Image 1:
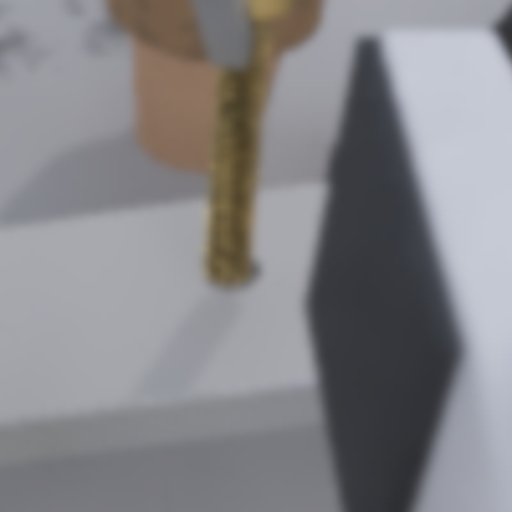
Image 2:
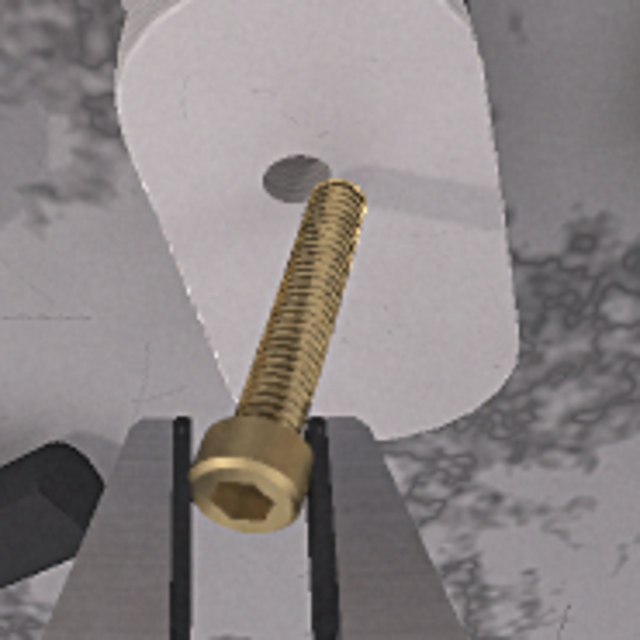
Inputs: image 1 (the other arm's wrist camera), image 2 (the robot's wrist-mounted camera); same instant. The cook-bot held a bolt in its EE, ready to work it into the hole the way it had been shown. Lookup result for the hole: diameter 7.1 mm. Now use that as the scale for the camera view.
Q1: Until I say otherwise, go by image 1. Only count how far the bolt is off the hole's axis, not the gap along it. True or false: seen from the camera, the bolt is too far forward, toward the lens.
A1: True

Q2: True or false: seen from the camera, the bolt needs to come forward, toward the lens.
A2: False

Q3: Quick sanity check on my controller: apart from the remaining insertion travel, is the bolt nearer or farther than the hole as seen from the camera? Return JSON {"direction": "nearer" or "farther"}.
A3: {"direction": "nearer"}

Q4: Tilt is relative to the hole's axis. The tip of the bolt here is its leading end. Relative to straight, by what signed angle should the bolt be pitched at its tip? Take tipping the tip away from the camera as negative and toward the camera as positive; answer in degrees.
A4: -13.9°

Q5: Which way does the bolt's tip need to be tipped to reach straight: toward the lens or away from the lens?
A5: Away from the lens, by 13.9°.

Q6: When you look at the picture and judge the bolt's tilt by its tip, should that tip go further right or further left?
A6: The tip should go further right.

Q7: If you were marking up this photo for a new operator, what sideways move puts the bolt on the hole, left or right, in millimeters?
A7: Right, 0.8 mm
